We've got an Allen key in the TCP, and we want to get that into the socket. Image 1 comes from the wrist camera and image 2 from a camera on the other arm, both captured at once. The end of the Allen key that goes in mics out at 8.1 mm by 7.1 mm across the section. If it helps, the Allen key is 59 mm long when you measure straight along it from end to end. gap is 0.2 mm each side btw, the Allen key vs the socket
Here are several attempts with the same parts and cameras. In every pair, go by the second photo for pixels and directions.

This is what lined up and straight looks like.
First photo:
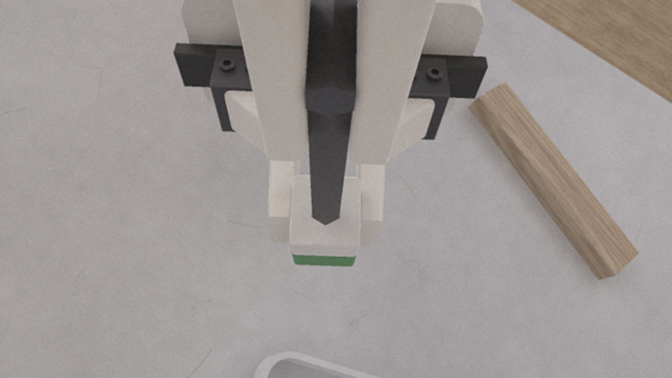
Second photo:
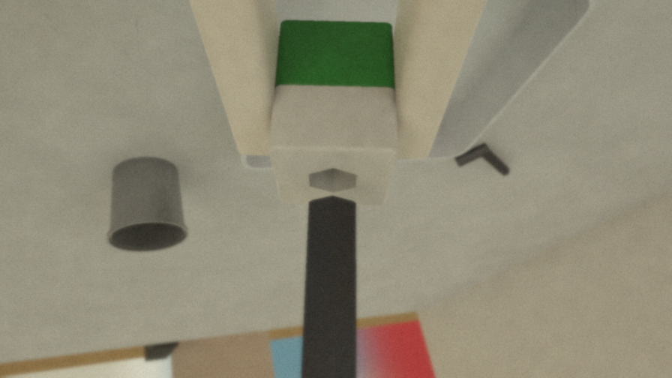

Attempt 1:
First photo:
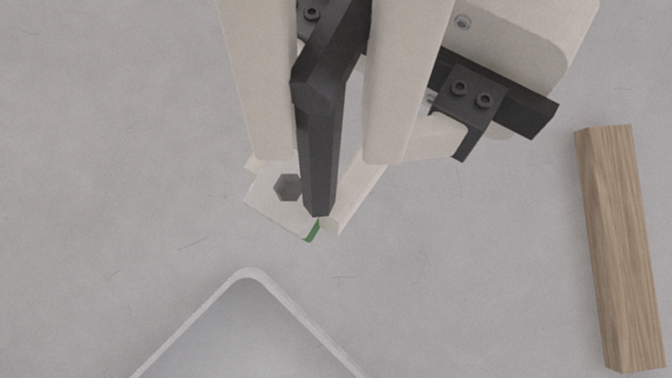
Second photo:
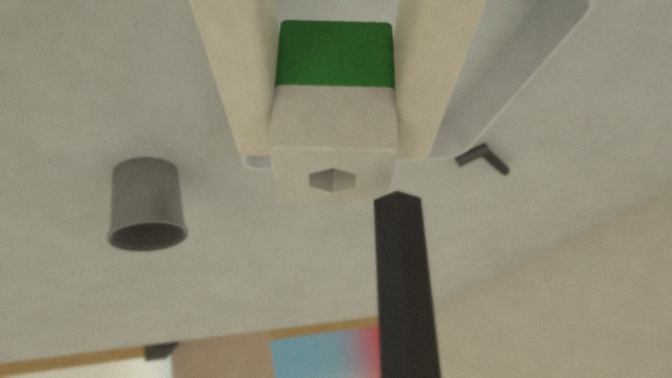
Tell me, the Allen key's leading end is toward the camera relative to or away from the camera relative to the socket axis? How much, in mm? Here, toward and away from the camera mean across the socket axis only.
0.9 mm away
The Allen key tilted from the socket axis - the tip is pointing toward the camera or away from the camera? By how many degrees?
12° away
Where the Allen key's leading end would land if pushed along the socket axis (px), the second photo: (396, 182)

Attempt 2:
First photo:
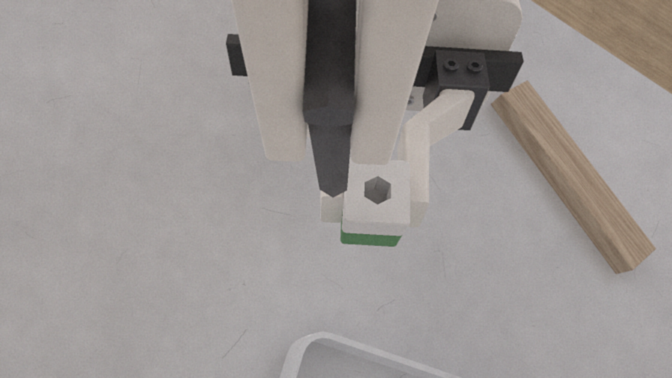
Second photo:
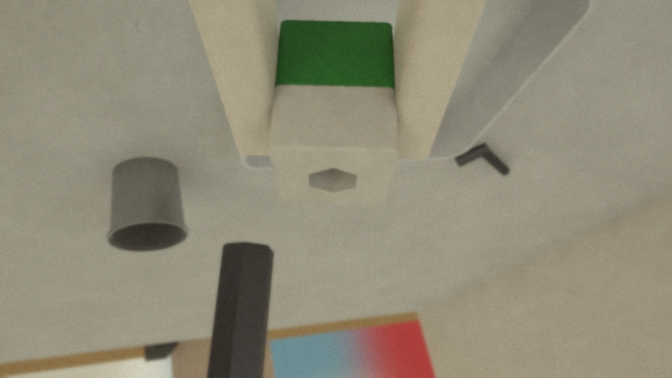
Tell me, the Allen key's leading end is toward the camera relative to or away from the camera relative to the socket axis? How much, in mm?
3.8 mm away
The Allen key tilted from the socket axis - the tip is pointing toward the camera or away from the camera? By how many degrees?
9° toward
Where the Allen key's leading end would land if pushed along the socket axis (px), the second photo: (255, 186)
